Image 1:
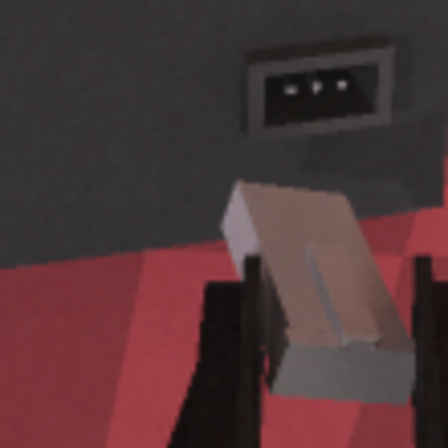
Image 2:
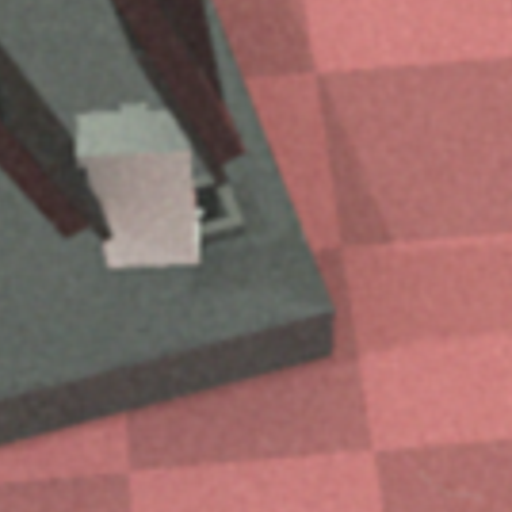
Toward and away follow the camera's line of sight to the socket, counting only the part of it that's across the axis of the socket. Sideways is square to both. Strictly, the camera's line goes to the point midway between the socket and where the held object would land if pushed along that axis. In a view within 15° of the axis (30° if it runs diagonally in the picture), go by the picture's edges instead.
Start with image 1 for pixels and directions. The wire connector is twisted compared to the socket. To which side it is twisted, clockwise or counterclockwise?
Clockwise
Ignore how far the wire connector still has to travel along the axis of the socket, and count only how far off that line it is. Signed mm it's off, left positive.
8.1 mm
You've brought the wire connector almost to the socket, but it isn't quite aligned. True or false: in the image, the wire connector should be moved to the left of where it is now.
False
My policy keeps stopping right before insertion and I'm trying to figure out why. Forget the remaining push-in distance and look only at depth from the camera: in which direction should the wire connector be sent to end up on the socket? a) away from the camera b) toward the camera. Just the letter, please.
b
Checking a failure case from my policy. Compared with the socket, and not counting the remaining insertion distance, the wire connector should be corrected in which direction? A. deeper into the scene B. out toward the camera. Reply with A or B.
B
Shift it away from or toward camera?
Toward
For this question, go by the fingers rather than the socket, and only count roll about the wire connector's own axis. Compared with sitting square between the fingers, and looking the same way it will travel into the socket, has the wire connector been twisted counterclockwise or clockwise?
clockwise
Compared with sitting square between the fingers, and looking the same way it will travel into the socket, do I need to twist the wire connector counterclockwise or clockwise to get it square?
counterclockwise
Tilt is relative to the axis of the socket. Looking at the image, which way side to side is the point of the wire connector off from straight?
Right
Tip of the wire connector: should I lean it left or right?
Left.
